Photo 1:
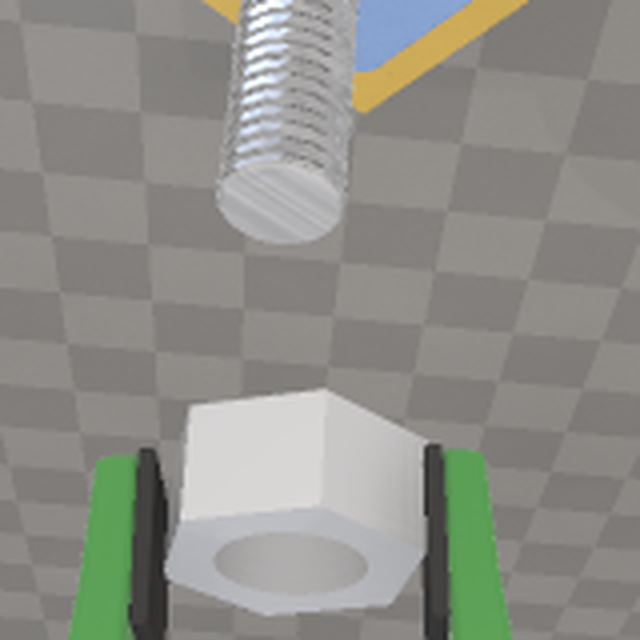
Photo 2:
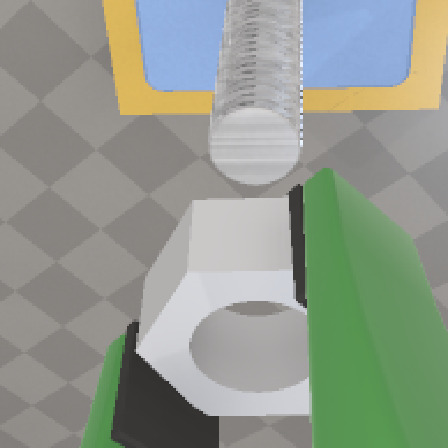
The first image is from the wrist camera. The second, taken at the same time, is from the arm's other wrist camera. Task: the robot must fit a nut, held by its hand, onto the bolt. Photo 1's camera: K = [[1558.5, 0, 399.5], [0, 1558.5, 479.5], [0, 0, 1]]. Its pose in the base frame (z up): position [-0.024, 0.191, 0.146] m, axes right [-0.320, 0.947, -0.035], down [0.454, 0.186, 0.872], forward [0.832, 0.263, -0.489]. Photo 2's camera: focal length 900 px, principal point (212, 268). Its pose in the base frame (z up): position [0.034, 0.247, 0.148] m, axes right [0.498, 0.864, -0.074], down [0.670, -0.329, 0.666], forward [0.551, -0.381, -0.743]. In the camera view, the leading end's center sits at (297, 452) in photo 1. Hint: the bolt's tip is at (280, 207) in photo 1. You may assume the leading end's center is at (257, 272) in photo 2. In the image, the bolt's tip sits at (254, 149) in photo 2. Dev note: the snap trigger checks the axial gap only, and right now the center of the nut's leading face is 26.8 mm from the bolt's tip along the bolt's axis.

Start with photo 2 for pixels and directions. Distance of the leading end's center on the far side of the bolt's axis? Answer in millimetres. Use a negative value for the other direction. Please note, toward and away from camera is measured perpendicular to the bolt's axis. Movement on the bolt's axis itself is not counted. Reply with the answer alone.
-3.6

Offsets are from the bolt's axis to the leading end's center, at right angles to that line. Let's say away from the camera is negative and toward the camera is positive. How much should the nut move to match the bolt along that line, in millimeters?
-3.6 mm

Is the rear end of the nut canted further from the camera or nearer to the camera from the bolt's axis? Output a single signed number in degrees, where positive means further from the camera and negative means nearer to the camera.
+0.7

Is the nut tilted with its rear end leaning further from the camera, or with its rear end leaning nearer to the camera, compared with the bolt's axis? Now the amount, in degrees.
further, 0.7°
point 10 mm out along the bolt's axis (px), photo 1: (272, 295)
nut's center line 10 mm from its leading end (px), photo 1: (291, 562)
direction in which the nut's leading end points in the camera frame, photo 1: [0.02, -0.89, 0.46]
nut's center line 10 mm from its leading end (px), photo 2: (257, 347)
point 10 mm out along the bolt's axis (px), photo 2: (251, 198)
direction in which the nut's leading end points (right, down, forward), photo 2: [0.04, -0.68, 0.74]
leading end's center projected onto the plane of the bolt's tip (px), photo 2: (265, 125)
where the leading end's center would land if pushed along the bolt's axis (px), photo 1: (317, 198)
